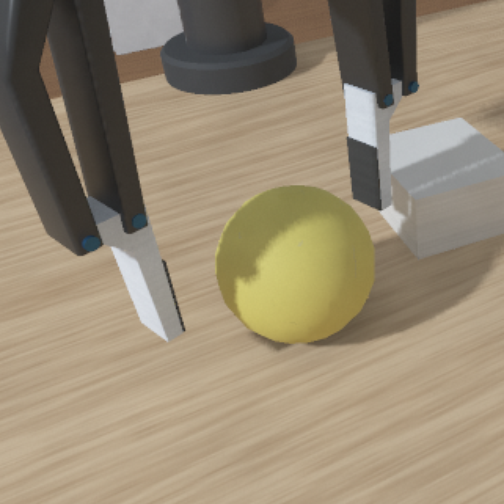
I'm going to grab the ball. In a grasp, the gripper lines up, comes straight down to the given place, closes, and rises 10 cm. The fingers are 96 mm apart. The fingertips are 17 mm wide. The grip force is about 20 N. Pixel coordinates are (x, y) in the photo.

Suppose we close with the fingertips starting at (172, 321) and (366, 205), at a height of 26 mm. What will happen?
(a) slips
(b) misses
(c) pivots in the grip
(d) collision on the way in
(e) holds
e
